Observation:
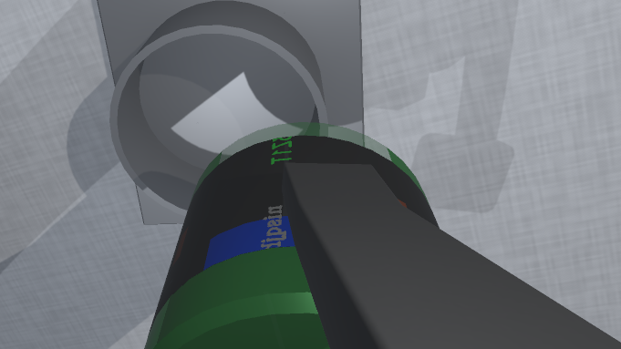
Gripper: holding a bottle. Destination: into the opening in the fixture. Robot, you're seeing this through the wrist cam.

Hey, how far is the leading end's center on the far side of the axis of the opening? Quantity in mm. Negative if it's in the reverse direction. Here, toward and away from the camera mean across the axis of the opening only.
3
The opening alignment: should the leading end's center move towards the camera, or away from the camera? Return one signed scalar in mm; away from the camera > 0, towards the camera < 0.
-3
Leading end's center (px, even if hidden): (305, 225)
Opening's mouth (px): (215, 131)
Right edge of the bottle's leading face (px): (418, 241)
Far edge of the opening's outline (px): (209, 215)
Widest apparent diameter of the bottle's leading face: 223 px
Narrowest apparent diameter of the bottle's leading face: 184 px
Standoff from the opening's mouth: 44 mm
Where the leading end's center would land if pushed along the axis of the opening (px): (301, 148)
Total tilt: 1°
